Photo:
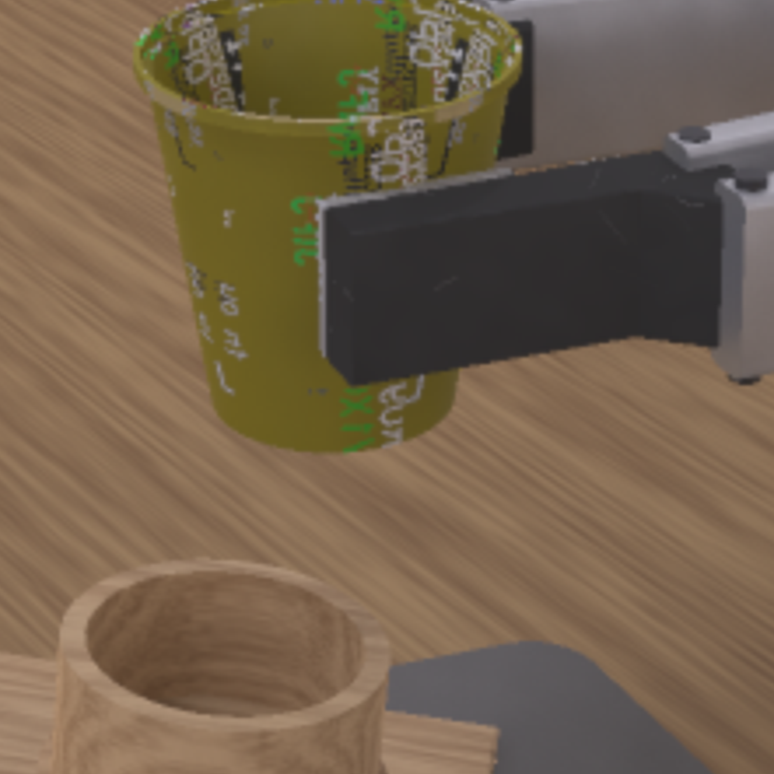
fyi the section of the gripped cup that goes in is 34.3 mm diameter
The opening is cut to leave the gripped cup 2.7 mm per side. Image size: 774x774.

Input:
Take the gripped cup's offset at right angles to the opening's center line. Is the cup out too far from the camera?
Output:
Yes
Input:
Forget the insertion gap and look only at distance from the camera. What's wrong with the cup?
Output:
Too far from the camera.
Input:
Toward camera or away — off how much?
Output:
9.5 mm away from the camera.
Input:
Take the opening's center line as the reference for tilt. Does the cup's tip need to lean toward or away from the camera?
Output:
It needs to lean toward the camera.
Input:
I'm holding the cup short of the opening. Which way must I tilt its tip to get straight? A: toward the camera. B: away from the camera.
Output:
A
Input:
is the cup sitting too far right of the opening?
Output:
yes
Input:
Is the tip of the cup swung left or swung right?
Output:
It's swung right.
